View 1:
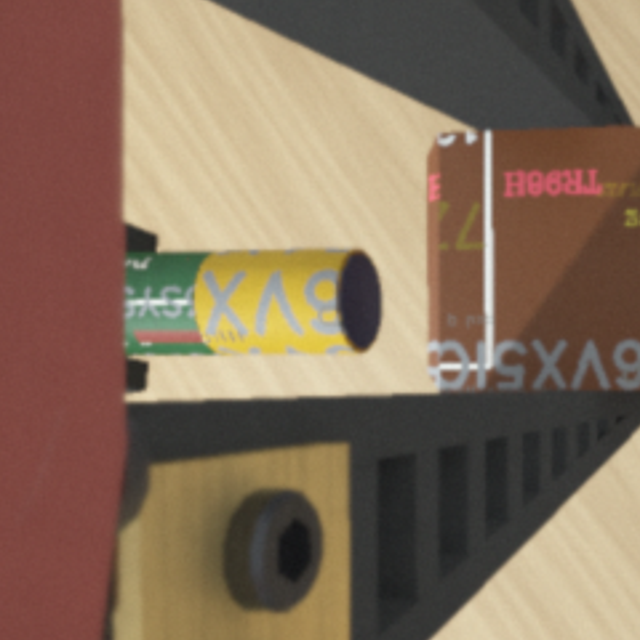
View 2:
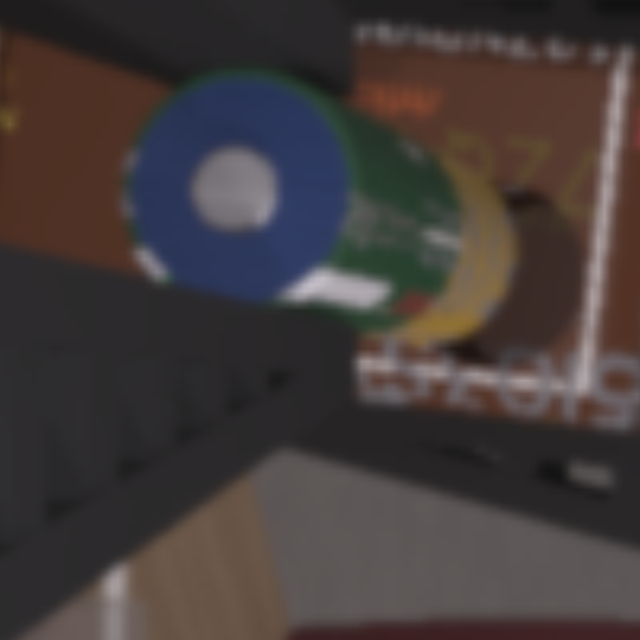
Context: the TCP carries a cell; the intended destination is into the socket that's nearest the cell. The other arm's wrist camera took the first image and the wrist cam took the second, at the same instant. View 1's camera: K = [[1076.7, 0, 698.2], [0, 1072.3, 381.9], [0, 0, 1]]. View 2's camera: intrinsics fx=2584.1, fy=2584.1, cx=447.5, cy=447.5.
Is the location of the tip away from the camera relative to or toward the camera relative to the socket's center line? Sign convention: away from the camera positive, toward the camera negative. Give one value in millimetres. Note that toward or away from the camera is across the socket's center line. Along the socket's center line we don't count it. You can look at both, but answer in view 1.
3
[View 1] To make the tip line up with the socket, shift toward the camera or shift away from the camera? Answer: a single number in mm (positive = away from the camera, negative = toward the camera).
-3
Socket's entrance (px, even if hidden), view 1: (455, 303)
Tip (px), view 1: (362, 301)
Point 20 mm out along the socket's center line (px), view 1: (309, 305)
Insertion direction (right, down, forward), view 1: [0.99, 0.00, -0.12]
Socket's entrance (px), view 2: (492, 274)
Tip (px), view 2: (424, 250)
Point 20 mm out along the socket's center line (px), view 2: (442, 258)
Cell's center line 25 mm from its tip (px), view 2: (344, 225)
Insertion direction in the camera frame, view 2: [0.20, -0.01, 0.98]
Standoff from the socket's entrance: 14 mm
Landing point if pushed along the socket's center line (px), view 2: (460, 262)
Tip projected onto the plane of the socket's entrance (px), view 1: (463, 299)
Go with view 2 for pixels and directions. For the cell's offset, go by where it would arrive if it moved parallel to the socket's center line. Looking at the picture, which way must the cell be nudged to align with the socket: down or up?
Down
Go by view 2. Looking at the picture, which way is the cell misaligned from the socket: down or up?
Up
